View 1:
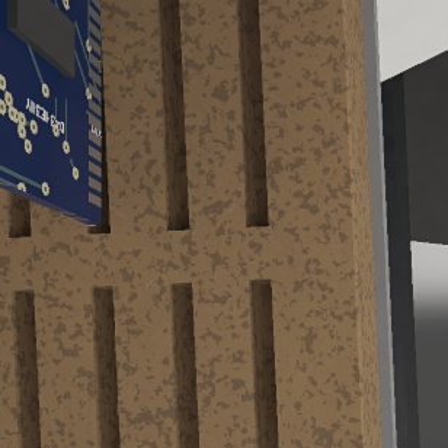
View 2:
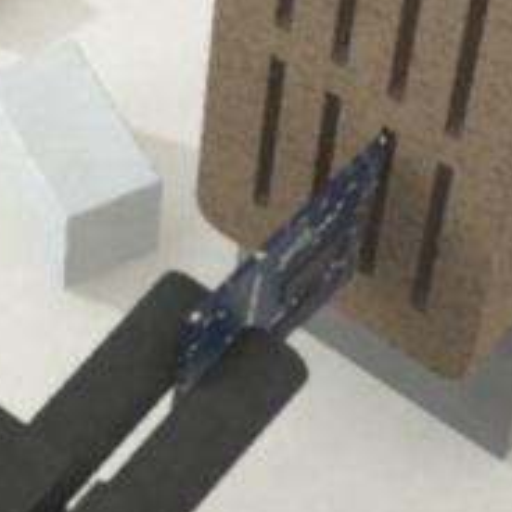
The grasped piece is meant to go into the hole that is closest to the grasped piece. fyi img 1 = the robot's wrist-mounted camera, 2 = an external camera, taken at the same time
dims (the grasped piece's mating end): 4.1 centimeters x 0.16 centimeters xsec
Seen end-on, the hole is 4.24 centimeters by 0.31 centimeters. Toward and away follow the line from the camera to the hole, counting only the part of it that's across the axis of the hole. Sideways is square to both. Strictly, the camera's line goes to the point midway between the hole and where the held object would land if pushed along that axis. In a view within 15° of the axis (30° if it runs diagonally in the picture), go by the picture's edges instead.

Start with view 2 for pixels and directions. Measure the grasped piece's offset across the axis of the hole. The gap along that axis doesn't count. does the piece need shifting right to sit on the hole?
yes

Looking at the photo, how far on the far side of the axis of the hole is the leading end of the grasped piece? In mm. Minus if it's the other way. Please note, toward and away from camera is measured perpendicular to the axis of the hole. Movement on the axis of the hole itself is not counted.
0.4

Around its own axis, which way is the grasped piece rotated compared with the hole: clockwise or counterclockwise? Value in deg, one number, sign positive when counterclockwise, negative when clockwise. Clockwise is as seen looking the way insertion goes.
-3

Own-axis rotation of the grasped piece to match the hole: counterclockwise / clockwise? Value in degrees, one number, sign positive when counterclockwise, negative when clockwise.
3
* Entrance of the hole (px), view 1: (91, 76)
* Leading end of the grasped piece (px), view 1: (95, 71)
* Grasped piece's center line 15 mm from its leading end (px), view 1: (37, 18)
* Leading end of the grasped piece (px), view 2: (366, 206)
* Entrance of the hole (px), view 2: (376, 205)
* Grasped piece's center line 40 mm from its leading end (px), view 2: (201, 363)
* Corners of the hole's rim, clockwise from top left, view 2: (381, 123), (397, 134), (371, 281), (356, 271)
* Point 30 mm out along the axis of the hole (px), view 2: (265, 330)
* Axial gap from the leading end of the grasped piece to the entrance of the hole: 1.1 mm
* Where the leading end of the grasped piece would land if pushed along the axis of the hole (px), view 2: (370, 201)
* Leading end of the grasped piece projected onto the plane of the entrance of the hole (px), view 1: (99, 75)

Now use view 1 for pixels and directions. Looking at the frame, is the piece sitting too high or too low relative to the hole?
Too high

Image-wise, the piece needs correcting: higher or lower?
Lower
